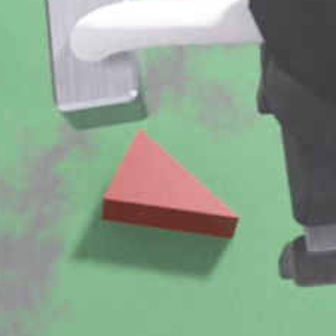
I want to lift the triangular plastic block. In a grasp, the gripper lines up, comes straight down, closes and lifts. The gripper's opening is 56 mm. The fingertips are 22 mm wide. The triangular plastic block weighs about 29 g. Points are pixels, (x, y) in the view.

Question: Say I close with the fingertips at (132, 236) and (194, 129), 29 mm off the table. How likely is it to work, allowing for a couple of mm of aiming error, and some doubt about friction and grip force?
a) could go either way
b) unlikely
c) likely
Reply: c
